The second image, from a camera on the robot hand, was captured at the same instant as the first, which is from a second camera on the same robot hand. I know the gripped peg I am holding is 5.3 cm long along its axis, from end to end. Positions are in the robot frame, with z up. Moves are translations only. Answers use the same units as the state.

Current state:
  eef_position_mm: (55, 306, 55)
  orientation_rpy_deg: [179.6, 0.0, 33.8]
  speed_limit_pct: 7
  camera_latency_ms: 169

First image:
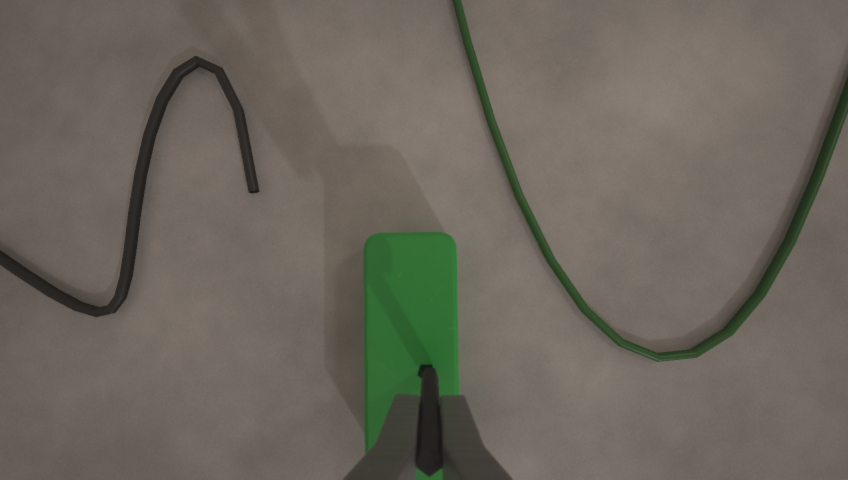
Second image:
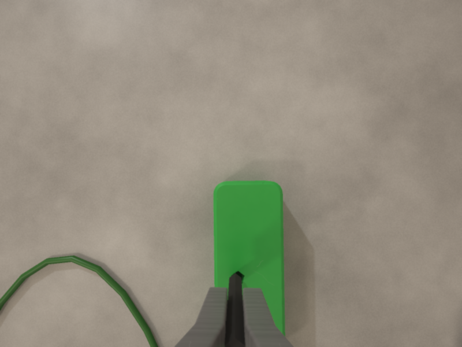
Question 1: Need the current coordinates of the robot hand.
(55, 306, 55)
